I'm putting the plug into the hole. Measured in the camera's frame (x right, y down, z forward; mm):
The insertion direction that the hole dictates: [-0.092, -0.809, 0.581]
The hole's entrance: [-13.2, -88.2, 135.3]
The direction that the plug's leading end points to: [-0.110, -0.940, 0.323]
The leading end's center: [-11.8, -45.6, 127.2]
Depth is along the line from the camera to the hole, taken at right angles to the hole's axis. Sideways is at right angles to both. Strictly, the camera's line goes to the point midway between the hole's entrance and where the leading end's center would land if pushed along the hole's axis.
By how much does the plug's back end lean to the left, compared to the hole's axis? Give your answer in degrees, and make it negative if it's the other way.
-1
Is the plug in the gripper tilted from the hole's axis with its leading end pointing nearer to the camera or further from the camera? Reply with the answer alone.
nearer
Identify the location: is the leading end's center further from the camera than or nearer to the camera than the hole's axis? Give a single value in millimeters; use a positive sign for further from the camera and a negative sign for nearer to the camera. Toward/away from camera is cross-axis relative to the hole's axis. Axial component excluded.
18.3
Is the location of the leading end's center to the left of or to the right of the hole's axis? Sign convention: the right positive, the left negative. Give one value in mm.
-2.1
